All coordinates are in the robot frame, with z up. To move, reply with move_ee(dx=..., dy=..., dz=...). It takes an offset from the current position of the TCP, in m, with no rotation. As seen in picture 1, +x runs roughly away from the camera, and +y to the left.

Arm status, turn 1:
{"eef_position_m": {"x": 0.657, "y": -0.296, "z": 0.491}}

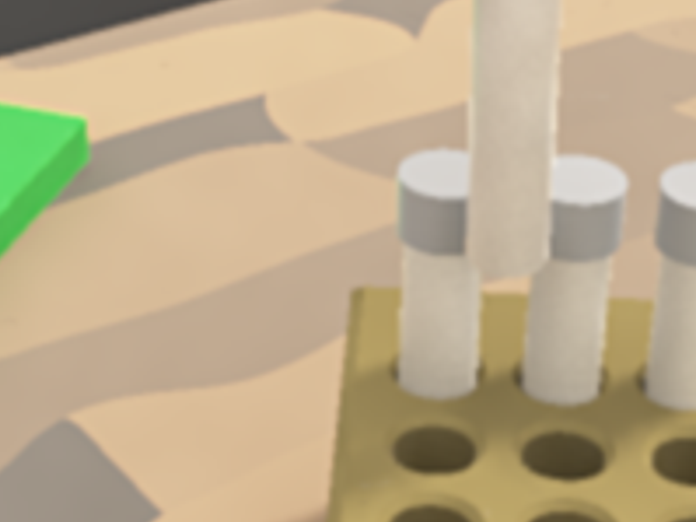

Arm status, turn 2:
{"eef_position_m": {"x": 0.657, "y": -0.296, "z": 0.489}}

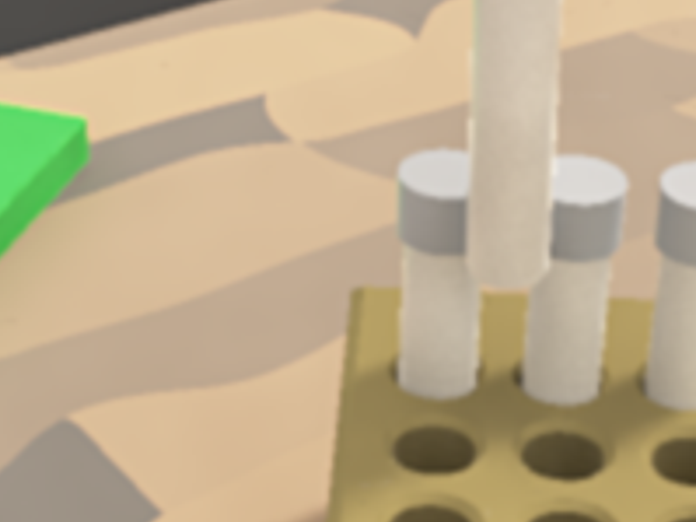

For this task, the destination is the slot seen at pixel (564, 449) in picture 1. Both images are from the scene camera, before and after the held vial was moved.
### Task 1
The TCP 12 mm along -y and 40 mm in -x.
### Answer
move_ee(dx=-0.040, dy=-0.012, dz=0.000)
